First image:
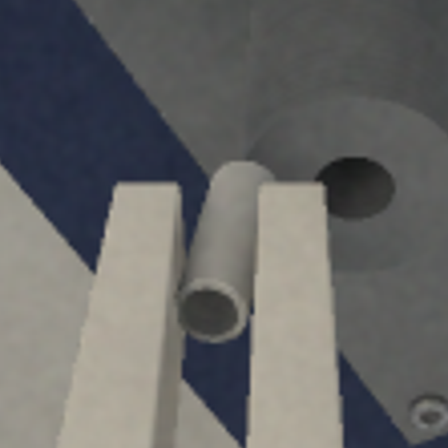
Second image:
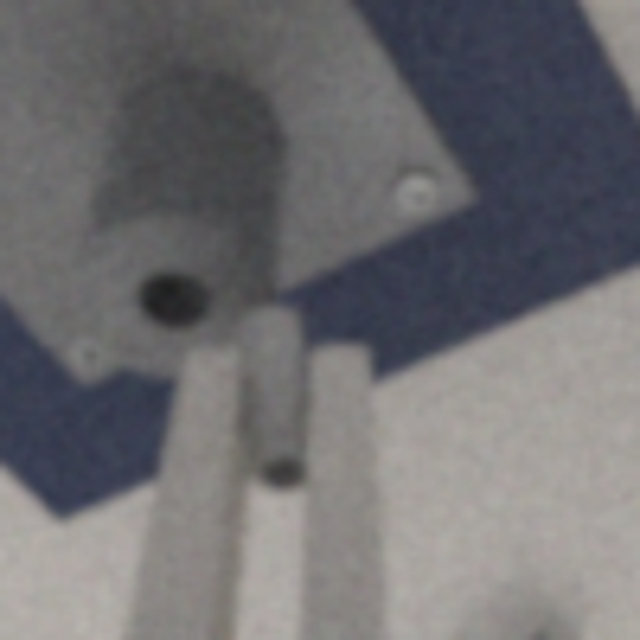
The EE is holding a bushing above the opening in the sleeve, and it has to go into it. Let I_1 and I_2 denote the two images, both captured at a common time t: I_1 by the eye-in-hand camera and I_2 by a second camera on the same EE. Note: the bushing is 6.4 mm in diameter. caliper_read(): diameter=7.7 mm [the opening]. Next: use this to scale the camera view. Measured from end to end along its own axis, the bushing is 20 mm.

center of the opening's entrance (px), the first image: (354, 188)
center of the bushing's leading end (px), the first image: (244, 190)
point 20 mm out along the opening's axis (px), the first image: (355, 336)
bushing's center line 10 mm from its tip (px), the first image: (227, 249)
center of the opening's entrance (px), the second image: (174, 300)
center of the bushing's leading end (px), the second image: (270, 327)
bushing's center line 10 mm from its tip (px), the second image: (277, 399)
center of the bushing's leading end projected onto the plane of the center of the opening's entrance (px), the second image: (271, 312)
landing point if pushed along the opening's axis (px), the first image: (245, 173)
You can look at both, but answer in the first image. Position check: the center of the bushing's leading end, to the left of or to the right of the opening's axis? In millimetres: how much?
left, 10 mm
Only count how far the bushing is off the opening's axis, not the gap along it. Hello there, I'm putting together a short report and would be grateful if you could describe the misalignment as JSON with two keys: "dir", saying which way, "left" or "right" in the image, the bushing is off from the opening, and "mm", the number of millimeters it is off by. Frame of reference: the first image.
{"dir": "left", "mm": 10}
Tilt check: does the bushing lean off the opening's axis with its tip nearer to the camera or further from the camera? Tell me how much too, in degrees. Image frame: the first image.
further, 8°
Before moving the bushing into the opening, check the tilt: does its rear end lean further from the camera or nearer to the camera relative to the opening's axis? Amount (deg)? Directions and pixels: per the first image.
nearer, 8°
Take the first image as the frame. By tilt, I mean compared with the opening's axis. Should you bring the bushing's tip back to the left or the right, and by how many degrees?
The left, 6°
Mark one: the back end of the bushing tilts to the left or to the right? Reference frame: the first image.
left
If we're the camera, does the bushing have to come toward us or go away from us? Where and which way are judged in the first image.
away from us
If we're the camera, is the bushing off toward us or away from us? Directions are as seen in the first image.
toward us
